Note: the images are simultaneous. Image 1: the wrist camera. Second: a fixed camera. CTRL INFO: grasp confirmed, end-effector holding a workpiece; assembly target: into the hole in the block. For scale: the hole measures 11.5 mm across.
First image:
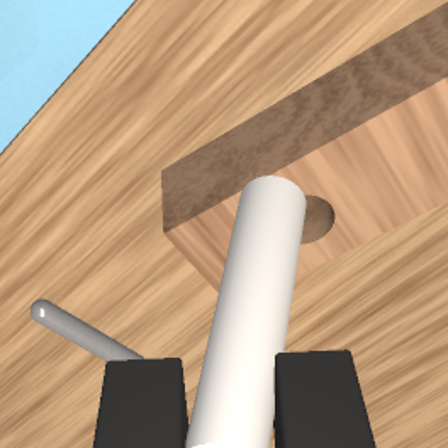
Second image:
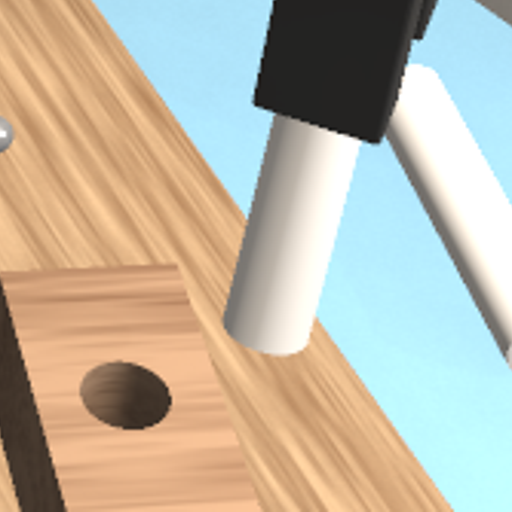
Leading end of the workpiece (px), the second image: (265, 329)
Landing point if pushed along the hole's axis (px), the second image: (250, 395)
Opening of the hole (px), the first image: (303, 220)
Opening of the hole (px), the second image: (125, 395)
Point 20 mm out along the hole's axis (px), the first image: (318, 299)
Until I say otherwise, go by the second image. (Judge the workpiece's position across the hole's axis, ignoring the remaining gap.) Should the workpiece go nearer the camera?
Yes
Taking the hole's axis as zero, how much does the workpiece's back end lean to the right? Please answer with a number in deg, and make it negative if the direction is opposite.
1
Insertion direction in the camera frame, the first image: [-0.07, -0.79, 0.61]
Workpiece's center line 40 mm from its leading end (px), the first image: (236, 400)
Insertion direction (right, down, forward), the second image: [-0.09, 0.81, 0.58]
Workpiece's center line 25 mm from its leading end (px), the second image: (309, 156)
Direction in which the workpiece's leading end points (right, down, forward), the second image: [-0.16, 0.91, 0.39]
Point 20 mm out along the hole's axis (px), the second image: (148, 280)
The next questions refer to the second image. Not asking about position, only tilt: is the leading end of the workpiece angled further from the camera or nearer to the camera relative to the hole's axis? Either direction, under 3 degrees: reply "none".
Nearer
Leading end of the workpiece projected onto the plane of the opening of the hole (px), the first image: (265, 157)
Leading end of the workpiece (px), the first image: (272, 203)
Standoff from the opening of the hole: 11.7 mm
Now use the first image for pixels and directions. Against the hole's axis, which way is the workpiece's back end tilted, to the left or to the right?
Left
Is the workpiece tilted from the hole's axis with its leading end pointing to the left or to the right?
Right
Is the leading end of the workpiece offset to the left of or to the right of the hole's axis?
Left
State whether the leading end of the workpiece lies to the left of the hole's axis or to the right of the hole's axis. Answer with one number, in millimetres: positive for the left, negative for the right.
4.6
